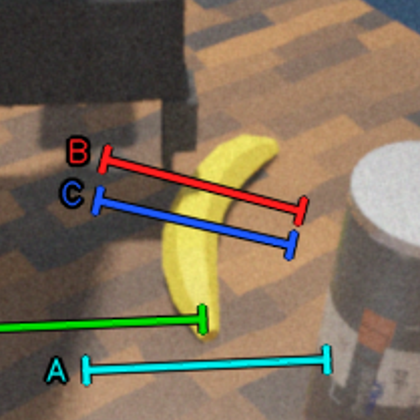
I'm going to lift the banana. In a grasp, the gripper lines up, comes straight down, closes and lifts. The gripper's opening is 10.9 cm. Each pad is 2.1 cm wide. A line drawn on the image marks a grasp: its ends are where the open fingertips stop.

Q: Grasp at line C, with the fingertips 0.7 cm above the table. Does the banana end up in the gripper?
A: Yes.
